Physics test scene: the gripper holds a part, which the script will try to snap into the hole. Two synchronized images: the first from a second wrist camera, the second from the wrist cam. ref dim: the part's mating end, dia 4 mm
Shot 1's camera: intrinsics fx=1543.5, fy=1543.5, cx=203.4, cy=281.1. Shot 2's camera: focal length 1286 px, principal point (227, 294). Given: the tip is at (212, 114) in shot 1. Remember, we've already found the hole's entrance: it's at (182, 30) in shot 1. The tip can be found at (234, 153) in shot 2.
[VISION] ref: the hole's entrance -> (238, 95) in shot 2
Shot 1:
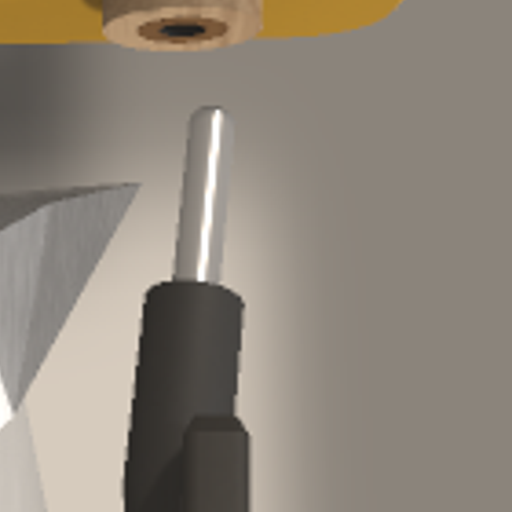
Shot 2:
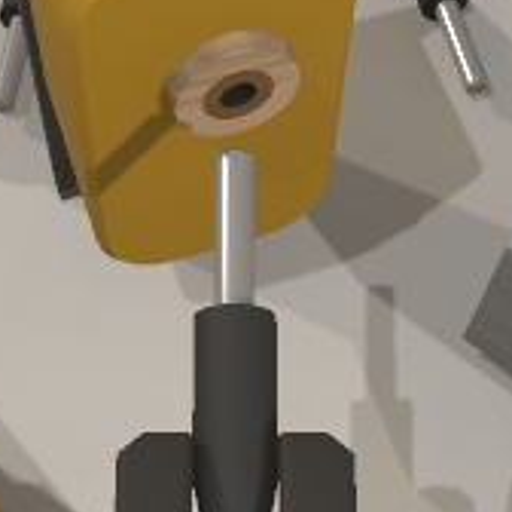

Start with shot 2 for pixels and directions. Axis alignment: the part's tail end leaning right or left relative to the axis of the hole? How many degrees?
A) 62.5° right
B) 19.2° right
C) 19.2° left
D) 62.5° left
C
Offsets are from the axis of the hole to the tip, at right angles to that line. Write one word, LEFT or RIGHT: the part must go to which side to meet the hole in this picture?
RIGHT
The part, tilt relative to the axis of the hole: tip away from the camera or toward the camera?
toward
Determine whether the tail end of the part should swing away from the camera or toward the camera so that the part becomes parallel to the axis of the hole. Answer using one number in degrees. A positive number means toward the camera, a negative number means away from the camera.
3.7
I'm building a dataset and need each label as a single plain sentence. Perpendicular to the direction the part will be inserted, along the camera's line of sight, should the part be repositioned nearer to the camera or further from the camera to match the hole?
It should be repositioned further from the camera.
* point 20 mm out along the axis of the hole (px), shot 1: (190, 249)
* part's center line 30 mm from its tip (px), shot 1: (180, 438)
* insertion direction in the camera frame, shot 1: [-0.04, -0.99, 0.12]
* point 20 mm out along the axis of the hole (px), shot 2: (299, 247)
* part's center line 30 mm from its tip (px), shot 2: (235, 435)
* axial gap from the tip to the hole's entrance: 8.6 mm
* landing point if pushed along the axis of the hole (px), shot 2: (209, 90)
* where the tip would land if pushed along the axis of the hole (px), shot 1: (209, 19)
